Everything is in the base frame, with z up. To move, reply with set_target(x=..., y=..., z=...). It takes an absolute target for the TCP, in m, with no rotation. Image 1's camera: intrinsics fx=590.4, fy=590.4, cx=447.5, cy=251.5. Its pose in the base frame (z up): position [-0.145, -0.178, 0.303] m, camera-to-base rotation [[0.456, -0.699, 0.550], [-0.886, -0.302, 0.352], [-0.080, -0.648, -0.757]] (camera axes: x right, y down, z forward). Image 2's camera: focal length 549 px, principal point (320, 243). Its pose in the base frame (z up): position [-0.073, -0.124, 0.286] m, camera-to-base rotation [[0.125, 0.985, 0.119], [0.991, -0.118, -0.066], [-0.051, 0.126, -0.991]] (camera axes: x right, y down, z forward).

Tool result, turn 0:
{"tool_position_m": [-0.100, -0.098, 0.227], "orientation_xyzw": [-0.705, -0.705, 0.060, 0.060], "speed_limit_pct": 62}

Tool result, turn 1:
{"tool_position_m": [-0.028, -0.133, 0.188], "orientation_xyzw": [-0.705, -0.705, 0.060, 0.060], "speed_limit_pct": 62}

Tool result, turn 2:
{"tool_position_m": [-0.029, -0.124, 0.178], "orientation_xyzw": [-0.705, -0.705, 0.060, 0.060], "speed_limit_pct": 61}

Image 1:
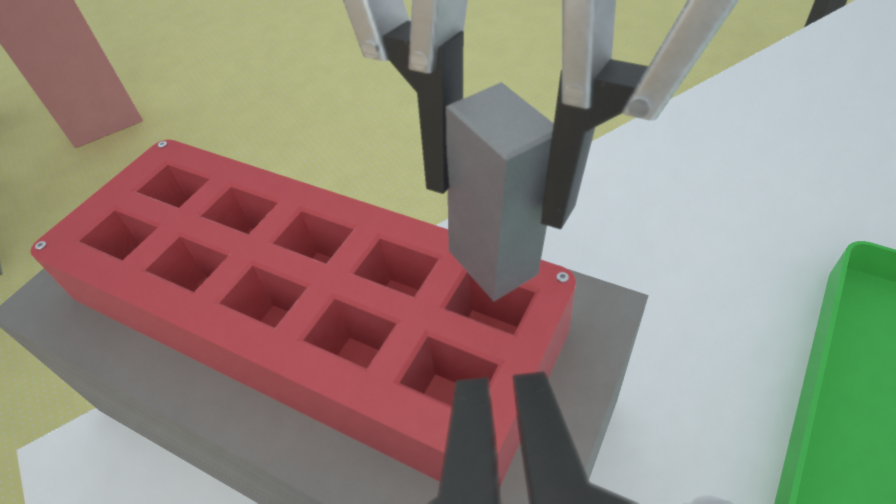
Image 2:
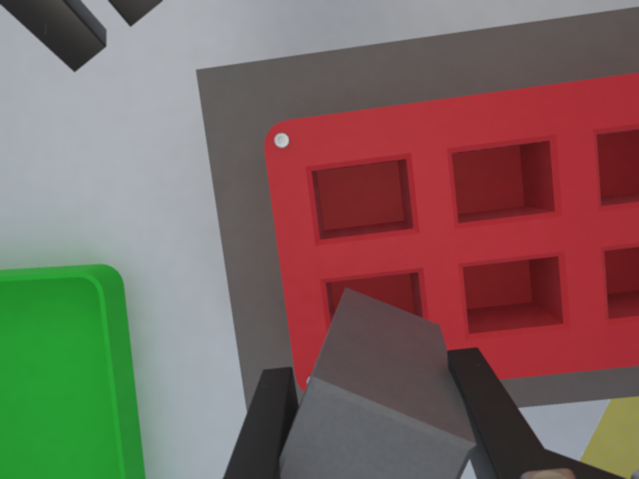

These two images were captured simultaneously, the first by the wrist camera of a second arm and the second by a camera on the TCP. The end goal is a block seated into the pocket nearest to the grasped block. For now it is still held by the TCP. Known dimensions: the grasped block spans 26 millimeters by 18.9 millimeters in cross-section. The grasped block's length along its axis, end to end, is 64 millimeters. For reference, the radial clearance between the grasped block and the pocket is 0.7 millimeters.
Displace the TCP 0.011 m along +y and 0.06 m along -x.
set_target(x=-0.089, y=-0.113, z=0.178)
